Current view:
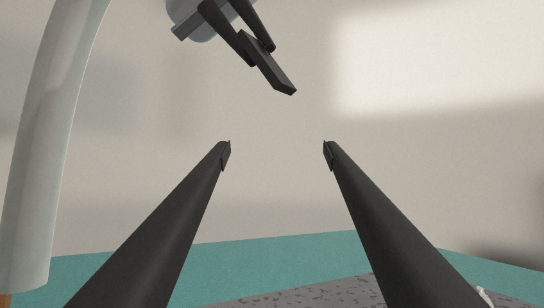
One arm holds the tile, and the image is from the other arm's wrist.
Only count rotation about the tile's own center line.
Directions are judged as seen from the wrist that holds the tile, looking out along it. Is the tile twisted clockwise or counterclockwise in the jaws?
Clockwise
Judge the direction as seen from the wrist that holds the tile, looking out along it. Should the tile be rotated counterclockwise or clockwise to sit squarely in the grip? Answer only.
Counterclockwise
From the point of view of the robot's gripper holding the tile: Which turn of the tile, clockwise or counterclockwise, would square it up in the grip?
Counterclockwise
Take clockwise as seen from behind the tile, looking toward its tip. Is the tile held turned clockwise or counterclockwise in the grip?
Clockwise
